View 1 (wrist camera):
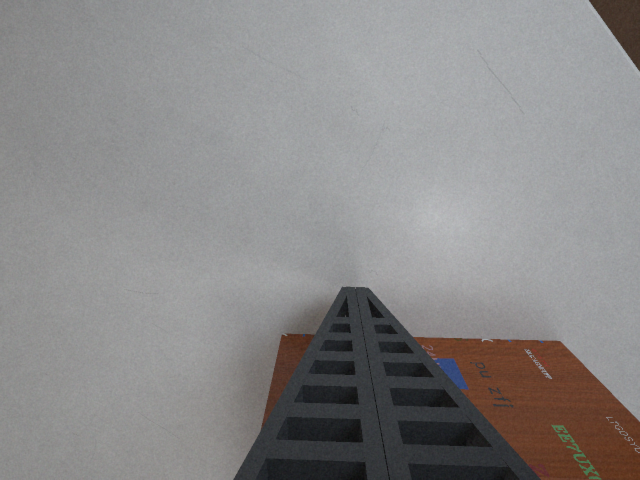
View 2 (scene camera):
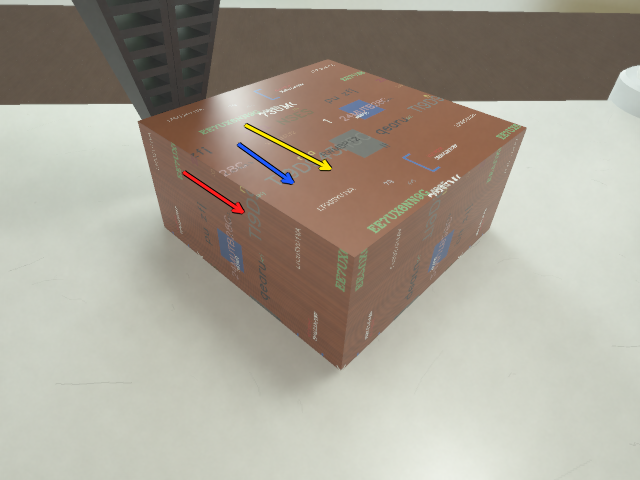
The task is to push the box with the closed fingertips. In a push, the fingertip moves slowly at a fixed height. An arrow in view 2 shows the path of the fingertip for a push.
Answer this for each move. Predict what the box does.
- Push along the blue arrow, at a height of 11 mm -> It slides along with almost no turn.
